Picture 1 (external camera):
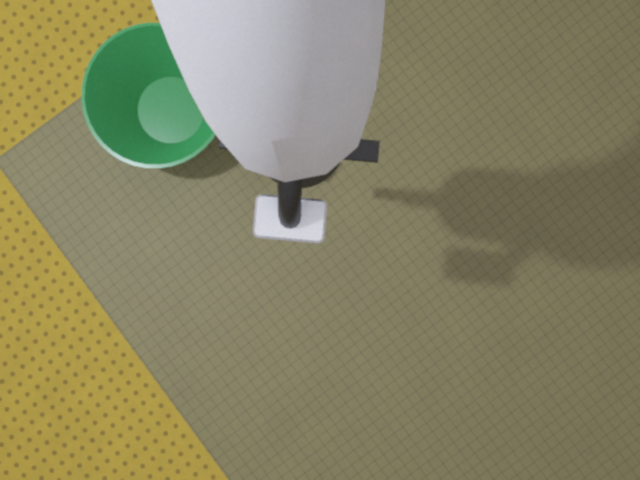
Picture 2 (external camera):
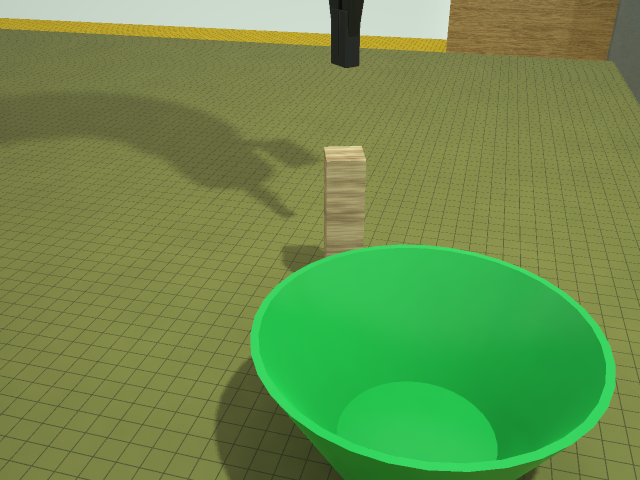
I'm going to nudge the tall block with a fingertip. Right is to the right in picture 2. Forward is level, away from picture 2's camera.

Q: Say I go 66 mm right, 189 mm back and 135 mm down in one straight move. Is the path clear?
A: No
